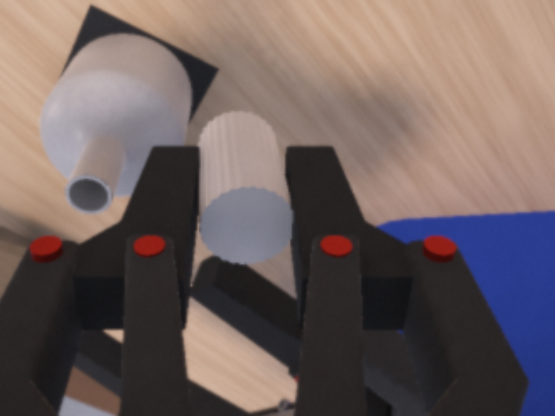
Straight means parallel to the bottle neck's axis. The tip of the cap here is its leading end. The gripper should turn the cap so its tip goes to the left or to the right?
So the tip goes to the right.

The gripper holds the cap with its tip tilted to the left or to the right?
The tip is tilted to the left.

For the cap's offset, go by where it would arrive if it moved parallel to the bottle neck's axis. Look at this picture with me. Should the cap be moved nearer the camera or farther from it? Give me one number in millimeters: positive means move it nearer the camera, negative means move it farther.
-25.4 mm

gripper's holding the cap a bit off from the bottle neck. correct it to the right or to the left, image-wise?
to the left

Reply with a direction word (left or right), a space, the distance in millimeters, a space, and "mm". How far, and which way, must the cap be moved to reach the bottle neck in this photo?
left 29.9 mm

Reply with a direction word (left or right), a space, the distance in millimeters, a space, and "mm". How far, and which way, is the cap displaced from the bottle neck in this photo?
right 29.9 mm
